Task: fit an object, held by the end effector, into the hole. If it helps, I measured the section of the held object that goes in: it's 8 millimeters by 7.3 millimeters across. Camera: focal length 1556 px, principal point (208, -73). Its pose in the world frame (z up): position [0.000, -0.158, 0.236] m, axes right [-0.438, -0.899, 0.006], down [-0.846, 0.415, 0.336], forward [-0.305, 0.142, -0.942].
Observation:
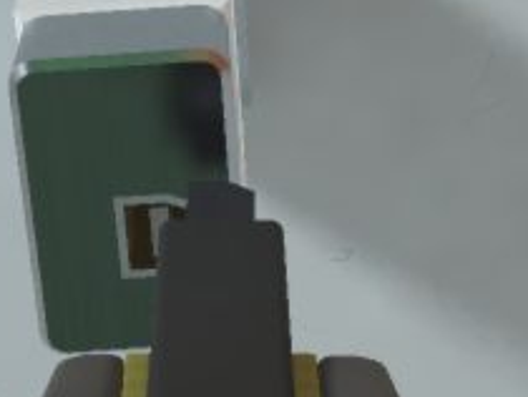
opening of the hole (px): (160, 235)
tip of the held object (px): (221, 212)
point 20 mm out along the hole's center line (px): (156, 335)

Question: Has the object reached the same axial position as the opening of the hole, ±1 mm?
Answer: no
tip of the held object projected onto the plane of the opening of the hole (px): (220, 174)
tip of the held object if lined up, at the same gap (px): (159, 275)

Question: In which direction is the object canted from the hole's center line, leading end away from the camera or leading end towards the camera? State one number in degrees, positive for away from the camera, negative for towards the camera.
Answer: -1

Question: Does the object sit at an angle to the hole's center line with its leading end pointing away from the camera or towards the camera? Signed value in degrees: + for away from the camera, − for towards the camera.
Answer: -1

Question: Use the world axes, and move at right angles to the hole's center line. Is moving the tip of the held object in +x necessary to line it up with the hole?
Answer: no

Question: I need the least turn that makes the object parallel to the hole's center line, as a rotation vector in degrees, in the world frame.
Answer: [1, 1, 0]

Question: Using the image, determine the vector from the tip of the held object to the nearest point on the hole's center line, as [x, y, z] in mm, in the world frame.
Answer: [-4.1, 9.7, 0.0]

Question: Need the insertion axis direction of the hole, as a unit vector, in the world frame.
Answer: [0.00, 0.00, -1.00]

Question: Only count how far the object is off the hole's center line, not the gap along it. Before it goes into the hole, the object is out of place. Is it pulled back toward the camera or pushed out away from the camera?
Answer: Pulled back

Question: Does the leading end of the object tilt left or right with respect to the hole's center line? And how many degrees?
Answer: right, 1°

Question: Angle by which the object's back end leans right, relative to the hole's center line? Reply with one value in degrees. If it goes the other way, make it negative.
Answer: -1

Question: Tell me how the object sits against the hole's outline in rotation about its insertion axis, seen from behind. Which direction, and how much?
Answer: Clockwise, 4 degrees

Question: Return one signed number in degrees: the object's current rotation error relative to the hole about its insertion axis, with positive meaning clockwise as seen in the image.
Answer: 4
